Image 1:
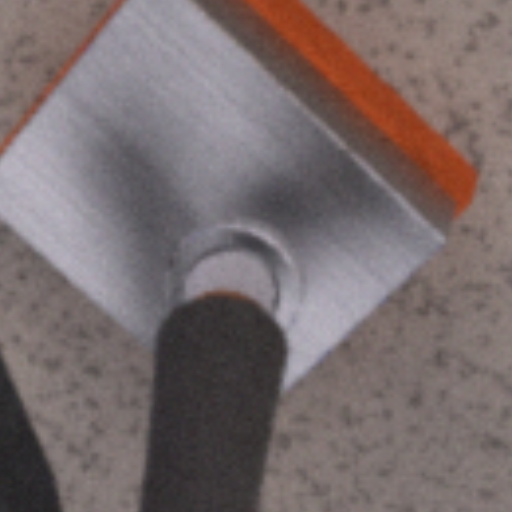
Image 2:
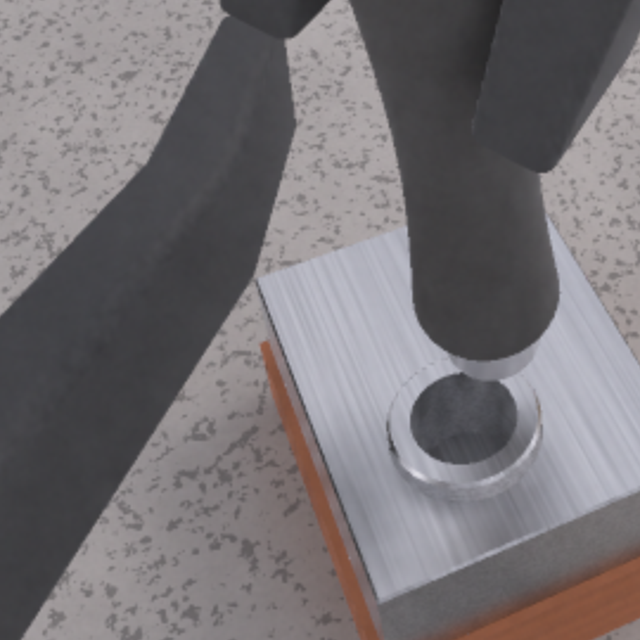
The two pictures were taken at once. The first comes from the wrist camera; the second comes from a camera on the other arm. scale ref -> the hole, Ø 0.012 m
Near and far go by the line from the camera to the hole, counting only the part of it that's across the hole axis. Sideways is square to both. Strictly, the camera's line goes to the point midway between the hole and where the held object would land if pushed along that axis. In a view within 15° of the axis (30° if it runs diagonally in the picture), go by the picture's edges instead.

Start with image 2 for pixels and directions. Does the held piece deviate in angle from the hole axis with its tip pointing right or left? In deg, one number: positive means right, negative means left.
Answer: 1.4
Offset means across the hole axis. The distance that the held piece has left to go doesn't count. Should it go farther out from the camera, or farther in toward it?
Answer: Farther in toward the camera, 3.1 mm.
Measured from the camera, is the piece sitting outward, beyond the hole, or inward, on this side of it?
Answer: Outward
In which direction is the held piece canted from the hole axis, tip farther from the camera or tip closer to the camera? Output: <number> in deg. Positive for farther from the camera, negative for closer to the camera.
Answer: 14.9
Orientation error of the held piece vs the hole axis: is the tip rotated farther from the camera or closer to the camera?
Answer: farther
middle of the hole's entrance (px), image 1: [231, 292]
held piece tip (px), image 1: [230, 287]
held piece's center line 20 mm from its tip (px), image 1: [214, 398]
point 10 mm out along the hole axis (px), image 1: [214, 325]
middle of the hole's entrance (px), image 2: [463, 417]
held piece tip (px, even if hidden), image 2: [492, 335]
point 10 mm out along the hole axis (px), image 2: [457, 361]
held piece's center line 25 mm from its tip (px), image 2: [477, 230]
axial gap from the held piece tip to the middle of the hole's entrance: 9.6 mm
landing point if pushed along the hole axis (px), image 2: [497, 389]
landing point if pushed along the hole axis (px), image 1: [246, 256]
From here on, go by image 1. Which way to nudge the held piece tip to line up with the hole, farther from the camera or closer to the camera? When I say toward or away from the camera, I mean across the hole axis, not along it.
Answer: farther
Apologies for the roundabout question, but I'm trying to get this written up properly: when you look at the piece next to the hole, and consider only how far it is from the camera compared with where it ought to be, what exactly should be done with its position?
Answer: Move it farther from the camera
